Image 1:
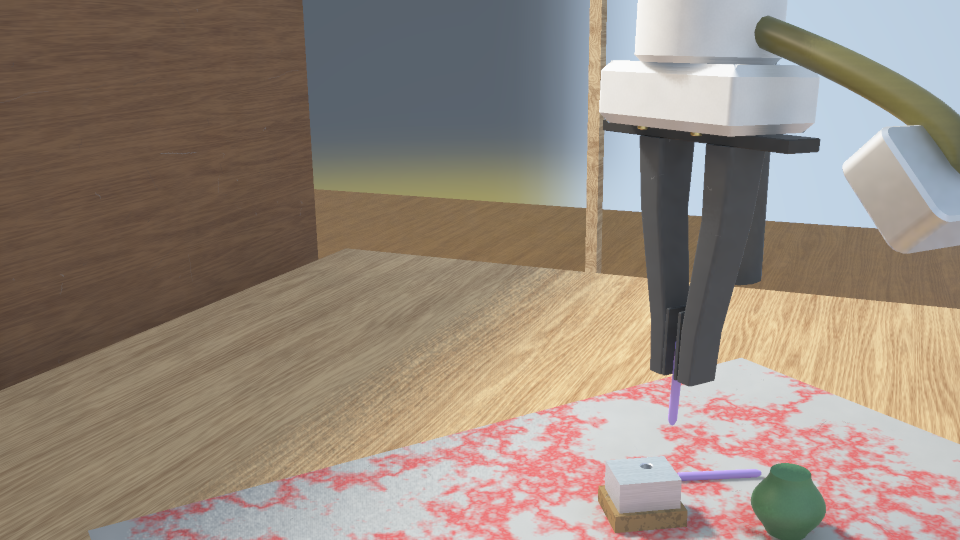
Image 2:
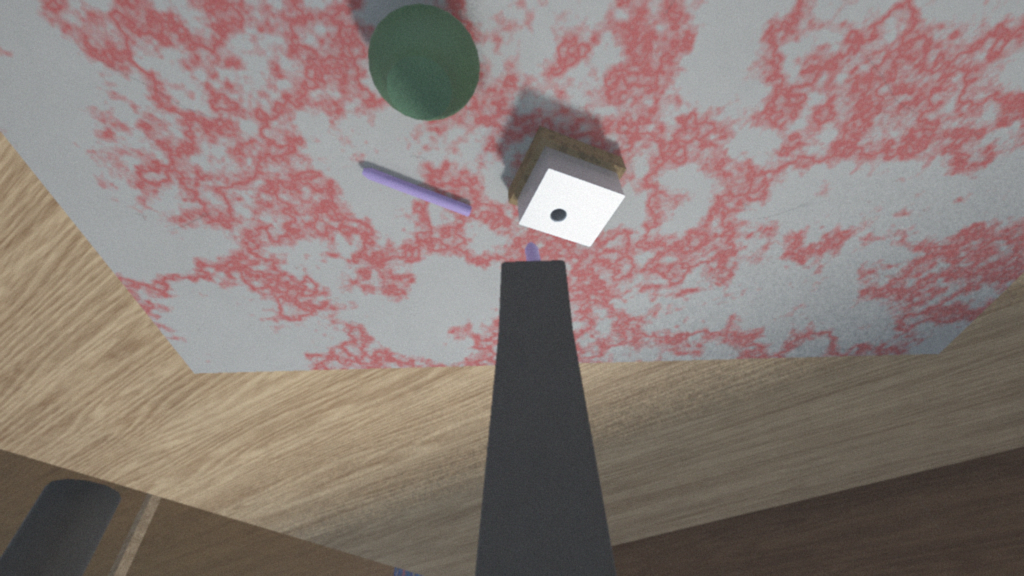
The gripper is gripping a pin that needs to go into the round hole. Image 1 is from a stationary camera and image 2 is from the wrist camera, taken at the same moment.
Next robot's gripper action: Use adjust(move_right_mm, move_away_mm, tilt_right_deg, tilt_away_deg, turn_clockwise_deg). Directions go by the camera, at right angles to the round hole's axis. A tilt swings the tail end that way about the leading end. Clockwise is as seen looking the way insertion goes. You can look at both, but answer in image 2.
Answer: adjust(11.5, 6.0, -4, 7, 0)
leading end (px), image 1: (671, 423)
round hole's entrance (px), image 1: (646, 465)
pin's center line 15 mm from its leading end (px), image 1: (674, 398)
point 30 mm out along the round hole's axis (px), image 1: (648, 412)
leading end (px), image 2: (530, 245)
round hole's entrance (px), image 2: (558, 215)
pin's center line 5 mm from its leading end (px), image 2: (532, 253)
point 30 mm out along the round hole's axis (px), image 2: (567, 268)
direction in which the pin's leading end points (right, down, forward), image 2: [-0.08, -0.62, 0.78]
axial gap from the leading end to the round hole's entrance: 22.2 mm
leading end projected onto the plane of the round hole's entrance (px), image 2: (527, 207)
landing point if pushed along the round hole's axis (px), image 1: (670, 463)
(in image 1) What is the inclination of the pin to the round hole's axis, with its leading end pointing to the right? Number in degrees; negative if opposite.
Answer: -3
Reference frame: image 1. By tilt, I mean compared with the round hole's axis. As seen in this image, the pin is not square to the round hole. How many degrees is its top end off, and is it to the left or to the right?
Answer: 3 degrees, to the right
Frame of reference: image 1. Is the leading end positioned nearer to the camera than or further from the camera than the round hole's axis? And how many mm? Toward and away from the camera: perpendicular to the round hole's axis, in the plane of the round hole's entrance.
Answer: 5.2 mm further
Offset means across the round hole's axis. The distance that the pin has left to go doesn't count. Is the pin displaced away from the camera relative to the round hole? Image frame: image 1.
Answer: Yes
